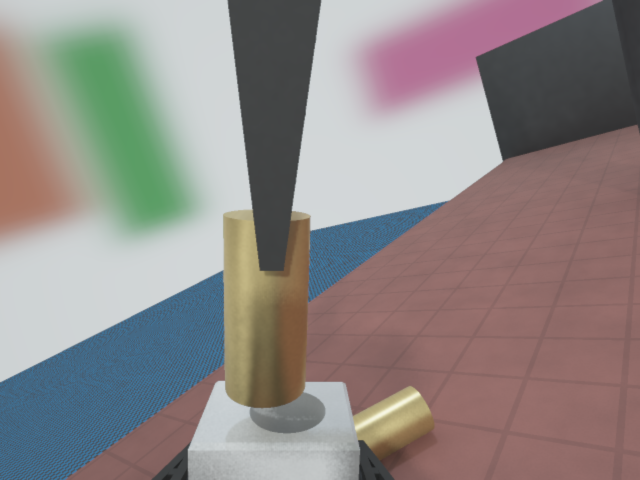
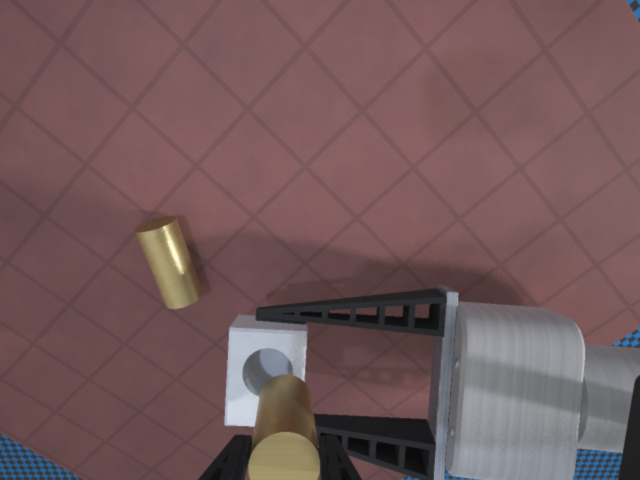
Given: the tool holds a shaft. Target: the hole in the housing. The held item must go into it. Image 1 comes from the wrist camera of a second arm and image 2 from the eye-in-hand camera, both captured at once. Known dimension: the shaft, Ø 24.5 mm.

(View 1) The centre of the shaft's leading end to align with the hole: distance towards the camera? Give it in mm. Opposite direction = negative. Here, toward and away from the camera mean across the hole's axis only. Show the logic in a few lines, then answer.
View 1: tip at (265, 384), hole at (287, 409)
View 2: tip at (285, 399), hole at (267, 373)
Let g be the gap along the axis, d the offset away from view 1's camera, and s the offset to the right in view 1
s ≈ -7.3 mm
In view 1 it looks 7.3 mm out along the axis: 0.85 g + 0.52 d + 0.01 s = 7.3
In view 2 it looks 10.9 mm across the axis (right is positive): -0.97 d - 0.23 s = 10.9
Solving: g = 14.5 mm, d = -9.5 mm
Answer: -9.5
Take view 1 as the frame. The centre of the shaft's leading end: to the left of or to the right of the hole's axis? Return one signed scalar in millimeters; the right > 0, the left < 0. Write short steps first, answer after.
Tip at (265, 384), hole at (287, 409)
Gap along the axis ≈ 14.5 mm
Pushed straight in, it lands at (265, 427)
Its miss has a component of 22.4 px to the left
Scale that way ≈ 3.08 px/mm
Offset = 22.4 / 3.08 = 7.3 mm
Answer: -7.3
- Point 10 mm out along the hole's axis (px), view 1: (288, 382)
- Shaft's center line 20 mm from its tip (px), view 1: (266, 323)
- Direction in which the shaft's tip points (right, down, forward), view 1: [-0.04, 0.98, 0.20]
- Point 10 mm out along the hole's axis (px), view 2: (265, 380)
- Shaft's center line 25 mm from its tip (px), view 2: (284, 426)
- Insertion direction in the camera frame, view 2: [-0.04, -0.04, 1.00]
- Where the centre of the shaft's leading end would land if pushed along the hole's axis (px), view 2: (286, 387)
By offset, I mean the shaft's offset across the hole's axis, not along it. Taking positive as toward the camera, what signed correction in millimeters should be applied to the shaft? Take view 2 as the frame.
+5.6 mm
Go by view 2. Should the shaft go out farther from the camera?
No
